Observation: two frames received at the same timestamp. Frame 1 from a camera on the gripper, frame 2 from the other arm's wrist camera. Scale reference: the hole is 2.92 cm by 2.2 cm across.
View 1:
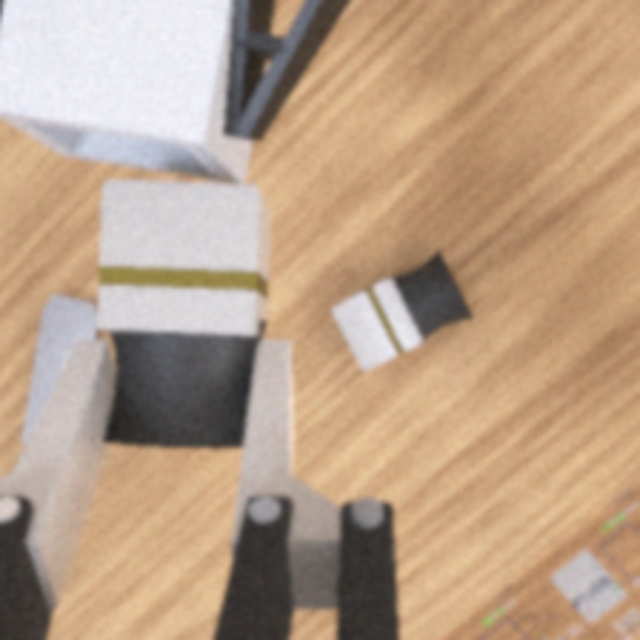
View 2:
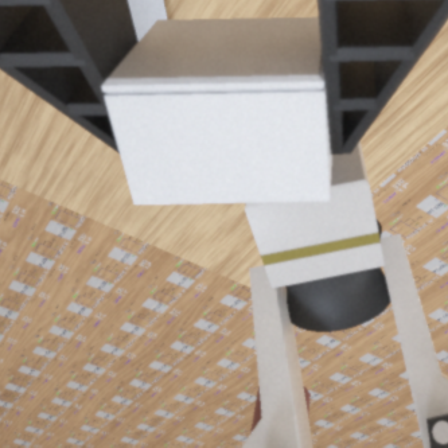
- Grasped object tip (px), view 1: [192, 192]
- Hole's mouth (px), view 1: [124, 150]
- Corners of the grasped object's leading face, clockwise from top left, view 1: [107, 179], [256, 184], [267, 204], [134, 199]
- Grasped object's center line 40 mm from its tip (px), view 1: [183, 405]
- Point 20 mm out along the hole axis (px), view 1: [104, 256]
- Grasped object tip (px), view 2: [304, 165]
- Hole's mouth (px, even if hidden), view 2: [245, 159]
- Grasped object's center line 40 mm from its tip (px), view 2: [335, 283]
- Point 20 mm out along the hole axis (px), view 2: [254, 228]
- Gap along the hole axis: 5 mm
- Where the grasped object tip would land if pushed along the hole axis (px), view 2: [303, 147]
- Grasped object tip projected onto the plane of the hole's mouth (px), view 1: [196, 167]
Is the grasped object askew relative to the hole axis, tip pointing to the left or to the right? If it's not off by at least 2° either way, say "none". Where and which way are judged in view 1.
Left
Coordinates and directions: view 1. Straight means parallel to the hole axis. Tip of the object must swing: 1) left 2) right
2
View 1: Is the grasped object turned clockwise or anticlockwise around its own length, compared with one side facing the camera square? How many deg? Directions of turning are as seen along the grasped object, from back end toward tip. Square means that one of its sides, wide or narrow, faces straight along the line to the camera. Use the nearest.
Anticlockwise, 11°
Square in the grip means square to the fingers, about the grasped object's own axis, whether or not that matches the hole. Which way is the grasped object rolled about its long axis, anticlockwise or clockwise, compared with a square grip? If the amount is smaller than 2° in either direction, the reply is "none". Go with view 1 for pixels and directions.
none
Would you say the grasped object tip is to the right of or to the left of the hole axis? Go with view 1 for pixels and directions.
Right
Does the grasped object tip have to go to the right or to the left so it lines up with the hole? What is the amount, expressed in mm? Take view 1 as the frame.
Left, 13 mm
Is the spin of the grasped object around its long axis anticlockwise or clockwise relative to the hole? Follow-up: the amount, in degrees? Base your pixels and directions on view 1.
Clockwise, 6°
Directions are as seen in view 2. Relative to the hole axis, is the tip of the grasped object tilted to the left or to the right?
Left
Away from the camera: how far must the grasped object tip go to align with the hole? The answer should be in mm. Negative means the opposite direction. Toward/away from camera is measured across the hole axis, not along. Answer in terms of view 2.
-2
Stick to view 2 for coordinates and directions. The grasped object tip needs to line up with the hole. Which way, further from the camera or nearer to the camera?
Nearer
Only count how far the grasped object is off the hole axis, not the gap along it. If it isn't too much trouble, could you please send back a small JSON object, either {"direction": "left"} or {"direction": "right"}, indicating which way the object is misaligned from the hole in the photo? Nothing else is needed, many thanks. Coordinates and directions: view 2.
{"direction": "right"}
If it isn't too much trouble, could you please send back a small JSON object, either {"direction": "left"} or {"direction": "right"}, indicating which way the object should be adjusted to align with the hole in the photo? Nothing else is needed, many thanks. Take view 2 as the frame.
{"direction": "left"}
